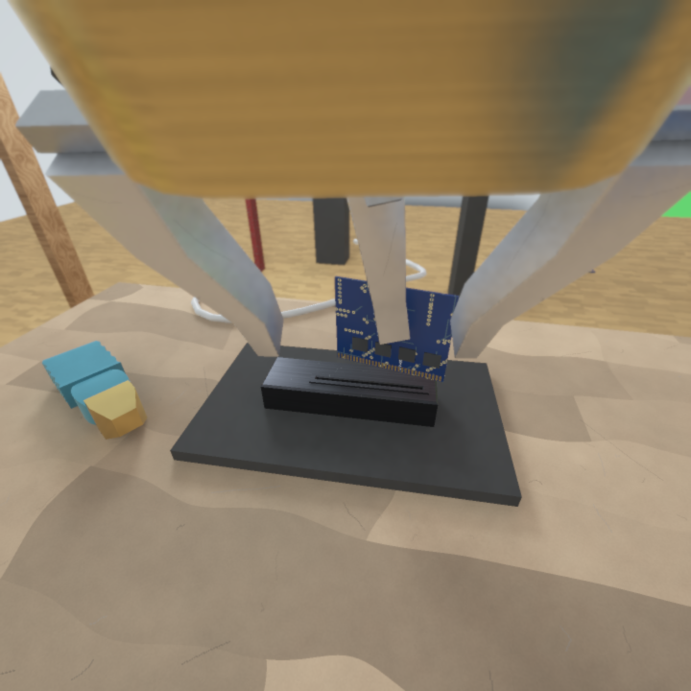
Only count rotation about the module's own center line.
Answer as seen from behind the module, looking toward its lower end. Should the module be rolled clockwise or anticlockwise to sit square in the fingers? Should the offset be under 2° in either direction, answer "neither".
Anticlockwise

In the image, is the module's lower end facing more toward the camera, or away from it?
Away

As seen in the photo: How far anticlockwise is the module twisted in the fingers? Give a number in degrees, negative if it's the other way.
-24
